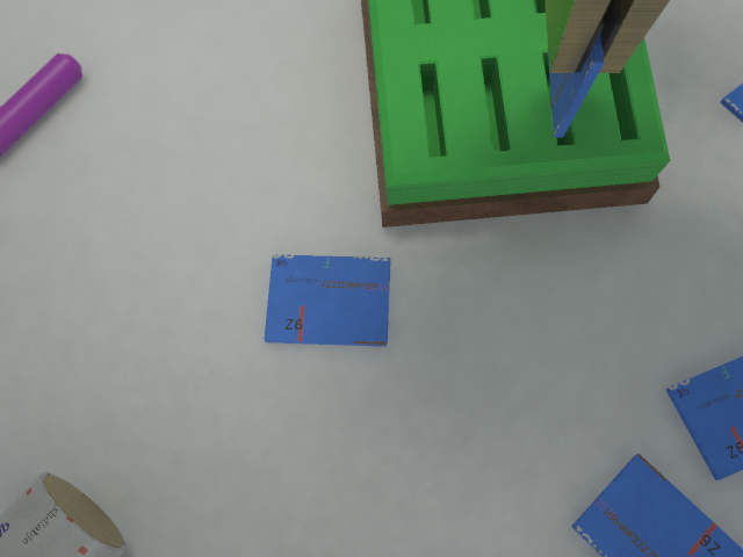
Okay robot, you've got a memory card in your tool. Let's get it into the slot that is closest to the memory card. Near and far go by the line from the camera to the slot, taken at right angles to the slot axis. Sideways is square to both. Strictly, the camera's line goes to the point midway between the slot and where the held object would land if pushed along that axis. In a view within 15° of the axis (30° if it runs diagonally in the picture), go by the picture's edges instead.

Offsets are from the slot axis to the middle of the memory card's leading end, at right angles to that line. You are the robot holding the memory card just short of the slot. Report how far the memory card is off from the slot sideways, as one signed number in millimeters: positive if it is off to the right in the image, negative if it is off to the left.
-1 mm
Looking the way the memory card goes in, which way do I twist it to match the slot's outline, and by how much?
Counterclockwise, 5°
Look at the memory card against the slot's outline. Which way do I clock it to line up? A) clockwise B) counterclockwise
B
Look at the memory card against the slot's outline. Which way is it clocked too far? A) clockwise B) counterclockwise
A
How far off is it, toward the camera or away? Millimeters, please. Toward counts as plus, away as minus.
+2 mm
